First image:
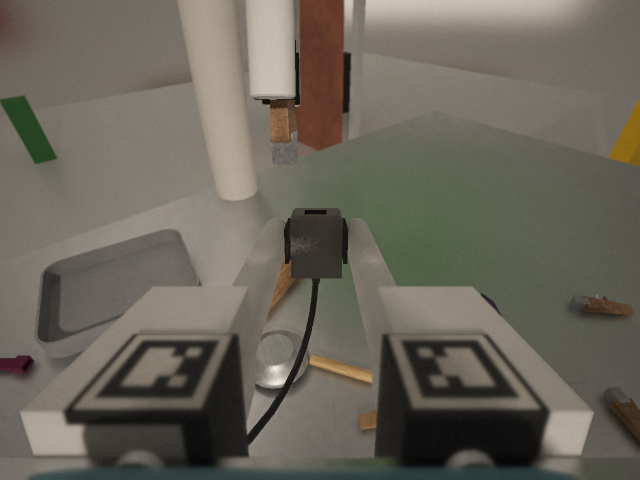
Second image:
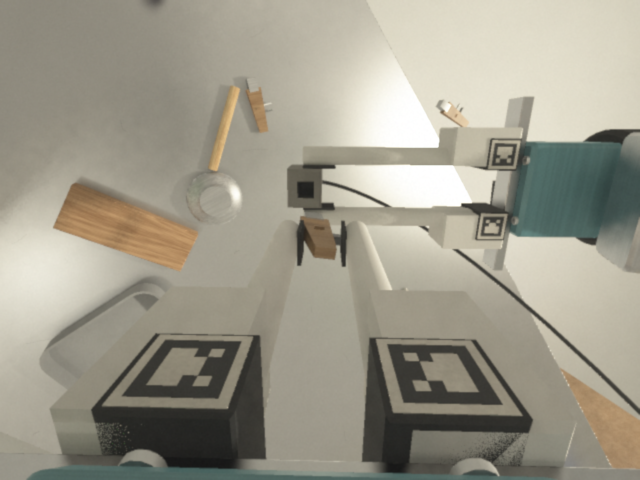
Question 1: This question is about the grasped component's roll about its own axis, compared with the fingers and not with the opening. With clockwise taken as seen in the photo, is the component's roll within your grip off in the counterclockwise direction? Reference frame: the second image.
No
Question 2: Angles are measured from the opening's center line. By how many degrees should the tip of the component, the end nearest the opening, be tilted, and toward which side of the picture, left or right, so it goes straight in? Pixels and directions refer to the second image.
9° to the right
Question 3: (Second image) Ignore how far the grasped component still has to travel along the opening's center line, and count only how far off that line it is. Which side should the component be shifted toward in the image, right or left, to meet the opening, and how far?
Left, 4.2 mm
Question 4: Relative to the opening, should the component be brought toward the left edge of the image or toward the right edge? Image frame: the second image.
It should be brought toward the left edge.
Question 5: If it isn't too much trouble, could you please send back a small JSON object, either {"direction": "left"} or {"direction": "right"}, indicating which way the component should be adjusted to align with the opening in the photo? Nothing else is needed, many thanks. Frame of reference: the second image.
{"direction": "left"}
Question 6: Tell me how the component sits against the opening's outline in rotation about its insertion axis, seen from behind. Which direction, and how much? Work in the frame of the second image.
Clockwise, 9 degrees
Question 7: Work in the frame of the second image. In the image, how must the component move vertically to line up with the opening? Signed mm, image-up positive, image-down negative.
+12.2 mm
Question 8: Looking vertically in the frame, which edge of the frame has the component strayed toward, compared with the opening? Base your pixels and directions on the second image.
The bottom edge
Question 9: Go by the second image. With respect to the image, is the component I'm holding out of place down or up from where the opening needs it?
down
